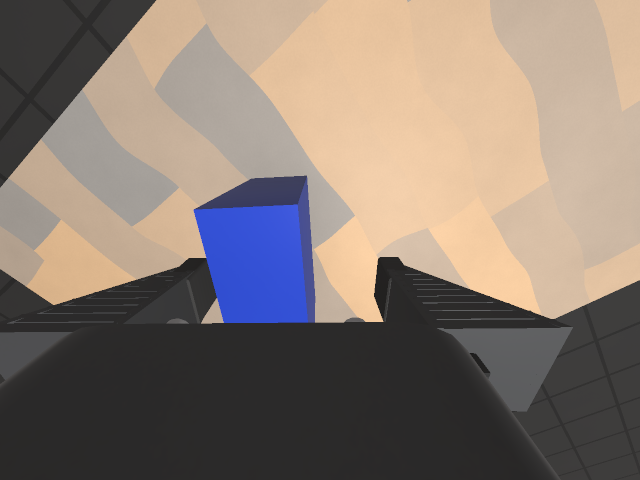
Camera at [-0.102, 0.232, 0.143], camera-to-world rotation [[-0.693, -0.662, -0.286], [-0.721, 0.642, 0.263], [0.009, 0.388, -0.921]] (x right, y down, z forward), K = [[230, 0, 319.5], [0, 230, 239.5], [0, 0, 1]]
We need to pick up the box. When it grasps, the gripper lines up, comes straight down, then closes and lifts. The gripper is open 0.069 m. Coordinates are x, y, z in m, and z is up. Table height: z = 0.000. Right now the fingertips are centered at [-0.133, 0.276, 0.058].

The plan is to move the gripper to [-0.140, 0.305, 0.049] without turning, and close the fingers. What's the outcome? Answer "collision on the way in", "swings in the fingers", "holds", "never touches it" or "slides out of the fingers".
holds
